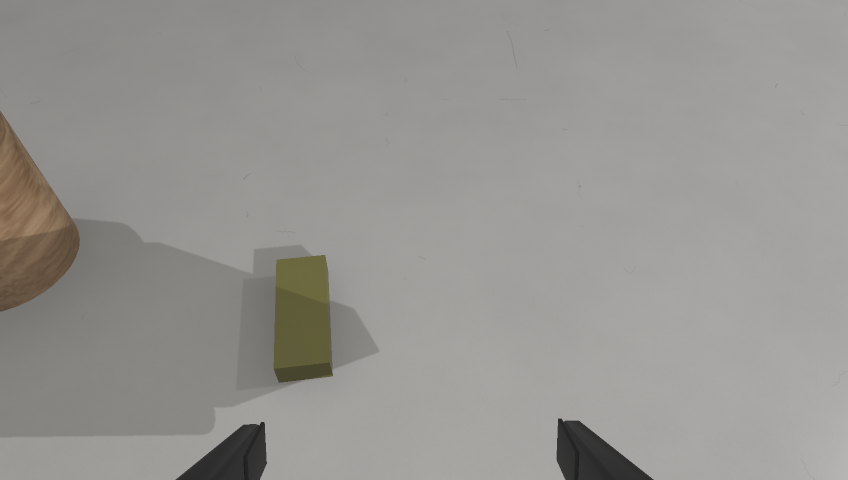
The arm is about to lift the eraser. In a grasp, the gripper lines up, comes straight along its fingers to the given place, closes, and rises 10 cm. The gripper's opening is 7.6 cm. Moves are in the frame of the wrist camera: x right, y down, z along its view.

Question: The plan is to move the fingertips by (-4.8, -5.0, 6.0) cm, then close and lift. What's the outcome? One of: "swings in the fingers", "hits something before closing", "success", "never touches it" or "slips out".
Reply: never touches it

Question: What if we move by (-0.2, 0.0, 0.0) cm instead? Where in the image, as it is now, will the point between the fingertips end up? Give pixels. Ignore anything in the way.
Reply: (404, 440)

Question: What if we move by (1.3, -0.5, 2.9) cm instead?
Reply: (454, 391)

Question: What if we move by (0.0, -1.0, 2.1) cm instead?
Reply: (413, 382)

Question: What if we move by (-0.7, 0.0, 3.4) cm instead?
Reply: (391, 404)

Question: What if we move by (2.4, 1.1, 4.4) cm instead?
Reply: (487, 429)

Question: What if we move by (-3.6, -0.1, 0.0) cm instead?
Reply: (274, 435)
